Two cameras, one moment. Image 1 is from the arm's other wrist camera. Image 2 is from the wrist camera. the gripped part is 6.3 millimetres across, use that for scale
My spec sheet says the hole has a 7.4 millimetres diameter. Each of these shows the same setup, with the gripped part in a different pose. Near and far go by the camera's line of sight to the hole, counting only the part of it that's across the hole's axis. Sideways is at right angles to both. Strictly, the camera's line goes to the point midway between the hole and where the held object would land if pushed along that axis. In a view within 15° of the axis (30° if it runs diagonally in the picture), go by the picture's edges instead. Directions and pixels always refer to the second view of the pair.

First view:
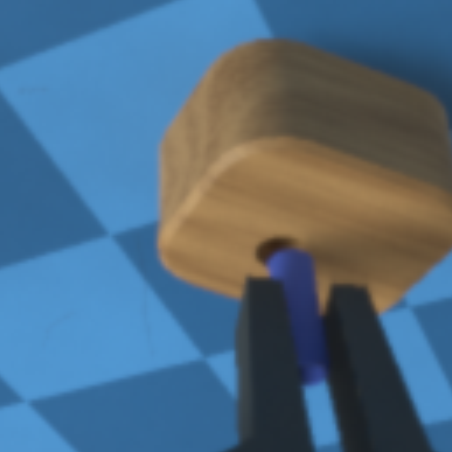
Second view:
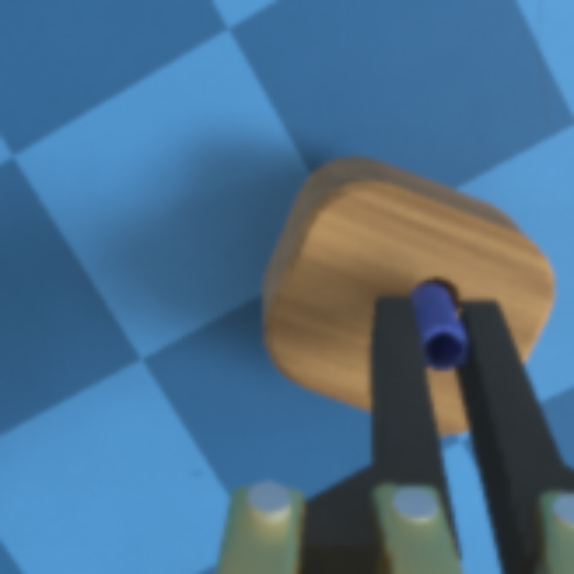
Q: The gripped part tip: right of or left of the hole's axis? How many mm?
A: Left, 1.1 mm
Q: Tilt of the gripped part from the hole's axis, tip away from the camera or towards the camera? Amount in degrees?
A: Away, 1.6 degrees
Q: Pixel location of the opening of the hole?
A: (435, 301)

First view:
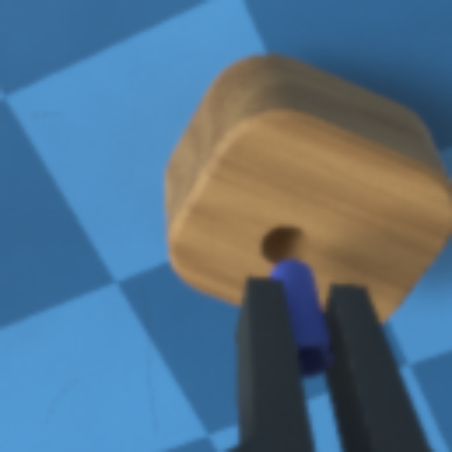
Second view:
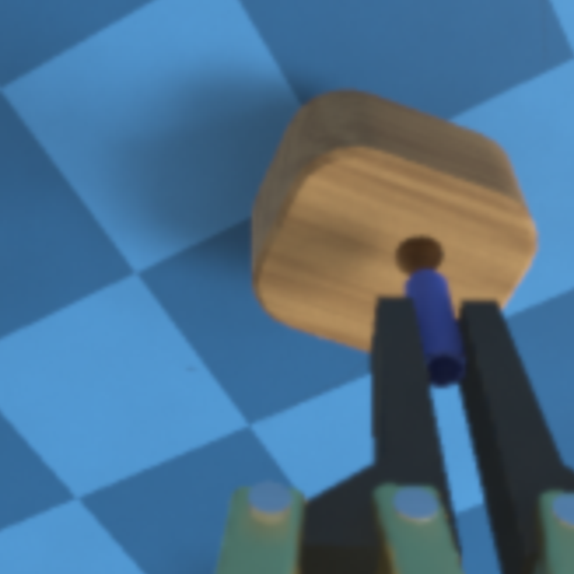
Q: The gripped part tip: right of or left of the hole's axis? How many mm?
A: 0.0 mm
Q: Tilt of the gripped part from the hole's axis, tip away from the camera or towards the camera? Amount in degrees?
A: 0.0 degrees
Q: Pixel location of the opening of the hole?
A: (418, 256)

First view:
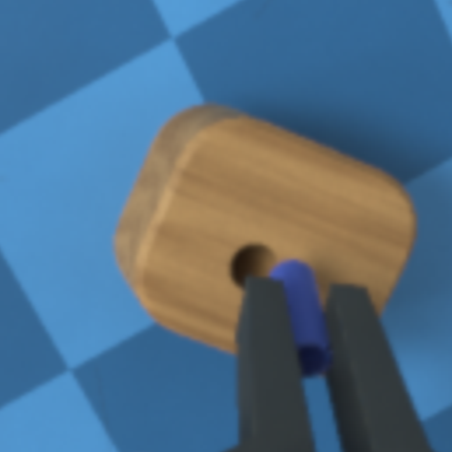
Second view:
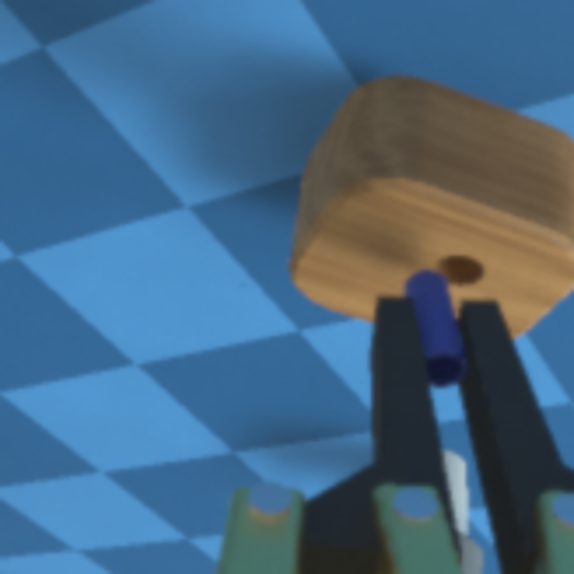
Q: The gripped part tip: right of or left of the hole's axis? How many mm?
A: Left, 4.5 mm
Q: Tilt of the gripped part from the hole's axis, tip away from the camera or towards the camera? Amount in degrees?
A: Away, 19.7 degrees
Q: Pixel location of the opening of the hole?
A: (458, 271)

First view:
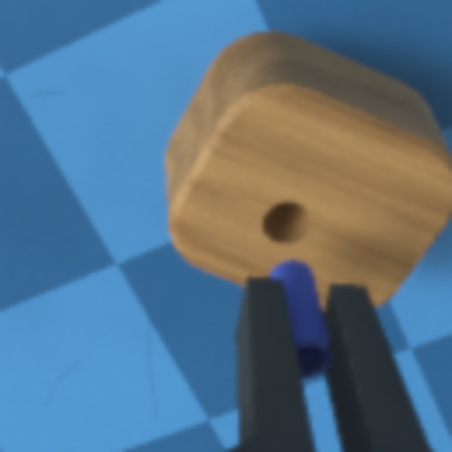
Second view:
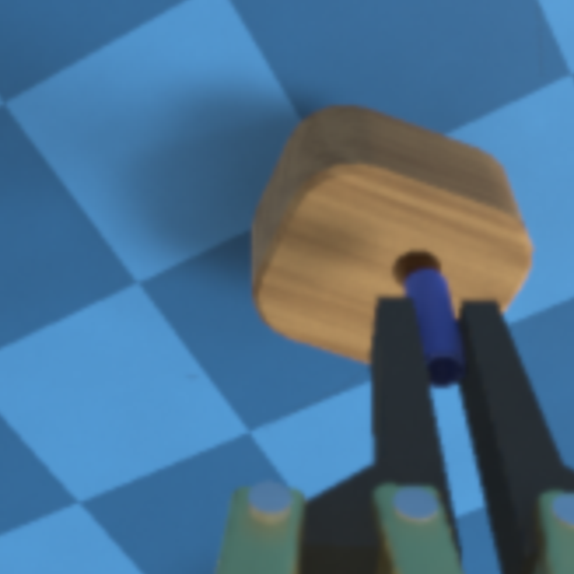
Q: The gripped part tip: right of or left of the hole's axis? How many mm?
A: Right, 0.8 mm
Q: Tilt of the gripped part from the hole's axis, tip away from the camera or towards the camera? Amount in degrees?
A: 0.0 degrees
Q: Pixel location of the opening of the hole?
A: (416, 270)
